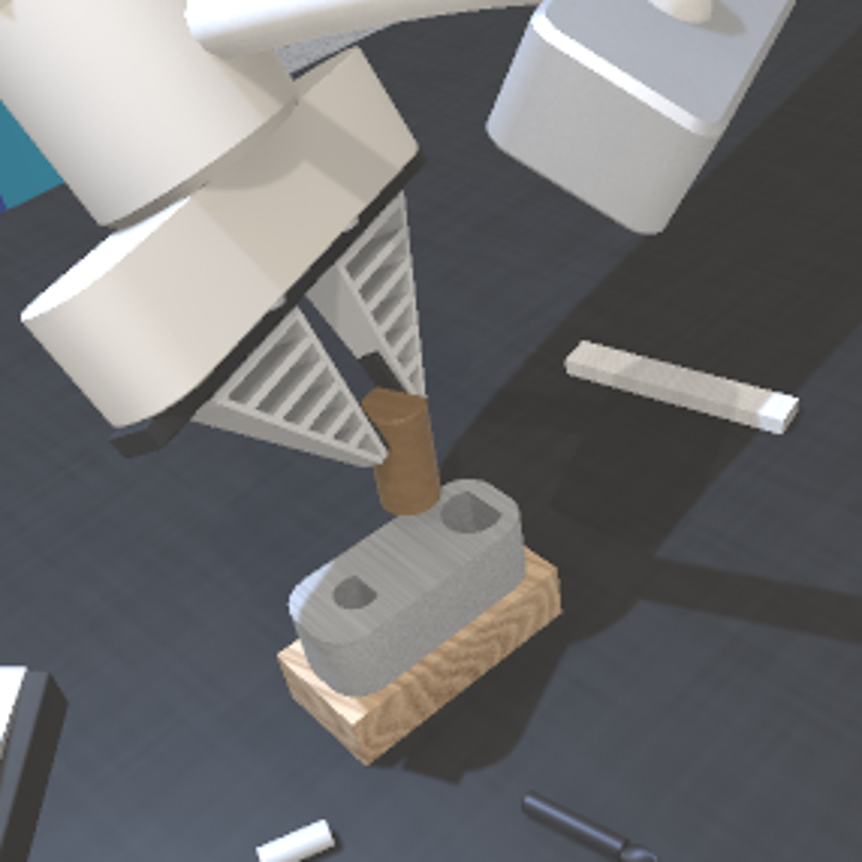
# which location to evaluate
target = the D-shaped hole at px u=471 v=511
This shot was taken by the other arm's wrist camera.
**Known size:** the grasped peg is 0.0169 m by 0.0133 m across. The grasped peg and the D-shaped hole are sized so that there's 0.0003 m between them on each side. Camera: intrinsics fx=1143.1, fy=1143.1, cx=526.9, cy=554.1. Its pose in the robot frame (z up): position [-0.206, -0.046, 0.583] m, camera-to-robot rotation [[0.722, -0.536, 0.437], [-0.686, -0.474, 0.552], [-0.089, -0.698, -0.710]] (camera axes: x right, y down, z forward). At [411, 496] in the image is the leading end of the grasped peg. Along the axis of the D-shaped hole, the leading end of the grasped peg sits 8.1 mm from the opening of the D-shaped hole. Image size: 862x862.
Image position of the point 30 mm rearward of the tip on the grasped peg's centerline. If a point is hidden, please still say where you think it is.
[394, 408]
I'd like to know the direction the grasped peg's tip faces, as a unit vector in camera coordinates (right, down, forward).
[0.07, 0.71, 0.70]
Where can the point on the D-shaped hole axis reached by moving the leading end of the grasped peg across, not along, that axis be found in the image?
[467, 489]
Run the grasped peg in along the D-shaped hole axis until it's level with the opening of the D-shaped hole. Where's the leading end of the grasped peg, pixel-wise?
[415, 517]
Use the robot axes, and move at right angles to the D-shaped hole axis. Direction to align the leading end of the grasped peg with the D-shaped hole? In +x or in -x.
+x
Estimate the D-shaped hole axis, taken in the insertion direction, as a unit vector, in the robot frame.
[0.00, 0.00, -1.00]
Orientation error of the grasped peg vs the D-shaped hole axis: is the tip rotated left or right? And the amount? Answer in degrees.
Left, 1°
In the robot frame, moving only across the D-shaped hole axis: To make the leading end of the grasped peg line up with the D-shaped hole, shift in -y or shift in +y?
-y
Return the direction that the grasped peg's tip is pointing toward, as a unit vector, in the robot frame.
[-0.02, 0.00, -1.00]
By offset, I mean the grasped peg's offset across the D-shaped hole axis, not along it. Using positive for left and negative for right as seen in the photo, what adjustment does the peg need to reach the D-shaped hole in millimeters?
-16 mm
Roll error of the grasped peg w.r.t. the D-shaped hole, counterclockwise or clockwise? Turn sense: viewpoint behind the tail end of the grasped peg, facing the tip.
Counterclockwise
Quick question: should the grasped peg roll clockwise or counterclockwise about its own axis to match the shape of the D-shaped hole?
Clockwise
